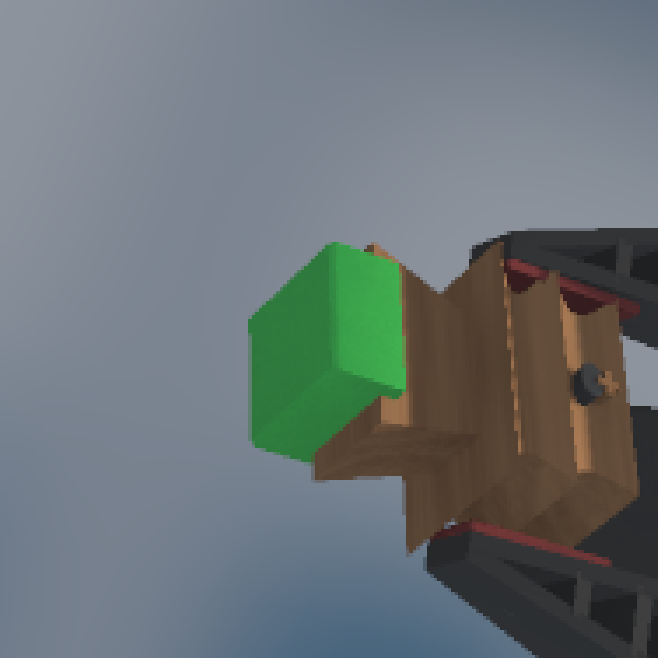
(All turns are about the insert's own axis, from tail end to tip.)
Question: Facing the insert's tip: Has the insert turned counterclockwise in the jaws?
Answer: Yes
